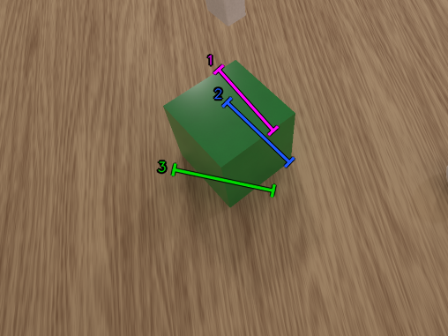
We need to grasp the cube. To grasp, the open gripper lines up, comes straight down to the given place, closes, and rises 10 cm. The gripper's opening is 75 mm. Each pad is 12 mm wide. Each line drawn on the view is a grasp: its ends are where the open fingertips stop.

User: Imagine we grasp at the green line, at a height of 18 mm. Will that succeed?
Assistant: No.
